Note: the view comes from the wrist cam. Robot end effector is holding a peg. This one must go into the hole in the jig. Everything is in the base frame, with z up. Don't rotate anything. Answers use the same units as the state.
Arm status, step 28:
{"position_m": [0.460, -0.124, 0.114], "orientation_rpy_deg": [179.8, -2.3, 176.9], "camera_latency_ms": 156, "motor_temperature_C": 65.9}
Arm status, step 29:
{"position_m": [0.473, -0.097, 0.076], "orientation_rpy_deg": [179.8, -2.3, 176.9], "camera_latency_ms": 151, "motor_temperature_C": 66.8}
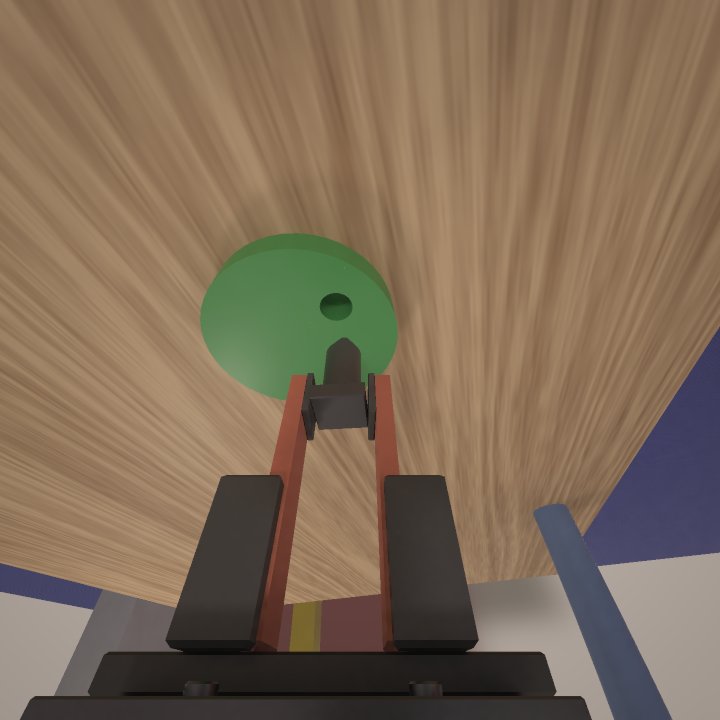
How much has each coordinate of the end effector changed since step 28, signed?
[0.013, 0.027, -0.038]
